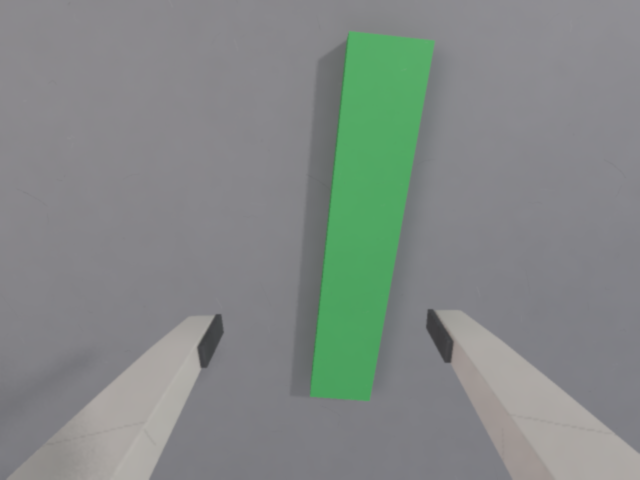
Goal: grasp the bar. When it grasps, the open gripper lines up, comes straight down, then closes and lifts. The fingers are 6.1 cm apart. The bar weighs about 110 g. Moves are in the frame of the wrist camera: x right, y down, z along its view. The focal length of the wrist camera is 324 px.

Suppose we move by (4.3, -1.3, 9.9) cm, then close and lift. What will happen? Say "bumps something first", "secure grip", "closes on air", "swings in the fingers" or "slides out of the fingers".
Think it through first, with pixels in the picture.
Open fingertips: (343, 260) and (443, 257)
Their height above the table: 0.2 cm
Way in: a finger hits the bar at (342, 273).
Answer: bumps something first

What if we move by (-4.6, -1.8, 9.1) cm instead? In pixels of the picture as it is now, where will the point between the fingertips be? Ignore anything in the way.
(242, 251)

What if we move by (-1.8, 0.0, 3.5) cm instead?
(279, 299)

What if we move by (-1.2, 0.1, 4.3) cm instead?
(296, 297)
